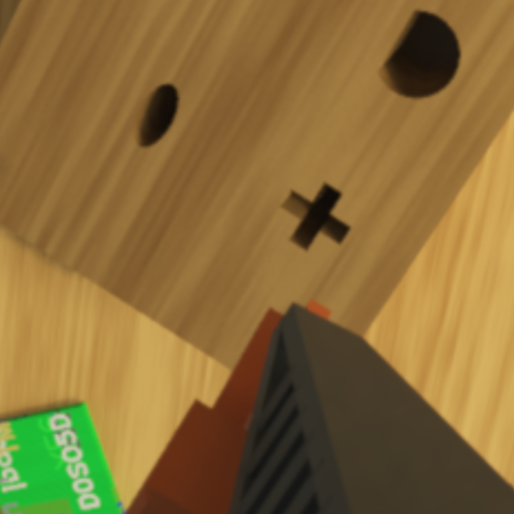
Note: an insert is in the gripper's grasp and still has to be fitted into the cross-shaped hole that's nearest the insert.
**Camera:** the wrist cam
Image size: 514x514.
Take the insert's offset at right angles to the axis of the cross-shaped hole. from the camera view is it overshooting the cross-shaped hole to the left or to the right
to the right
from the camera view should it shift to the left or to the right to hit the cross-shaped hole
to the left
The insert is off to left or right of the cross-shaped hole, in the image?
Right
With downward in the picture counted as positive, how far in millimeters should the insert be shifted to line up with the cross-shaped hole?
-3.4 mm
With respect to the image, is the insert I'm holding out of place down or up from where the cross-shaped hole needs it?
down
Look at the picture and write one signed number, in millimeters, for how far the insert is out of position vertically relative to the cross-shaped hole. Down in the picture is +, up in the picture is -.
+3.4 mm
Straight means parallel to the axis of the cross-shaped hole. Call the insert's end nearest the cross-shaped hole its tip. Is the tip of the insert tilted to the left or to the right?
The tip is tilted to the left.
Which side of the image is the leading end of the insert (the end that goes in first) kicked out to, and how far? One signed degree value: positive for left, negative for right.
3°
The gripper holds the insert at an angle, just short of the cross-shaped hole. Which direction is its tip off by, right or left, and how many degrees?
Left, 3 degrees
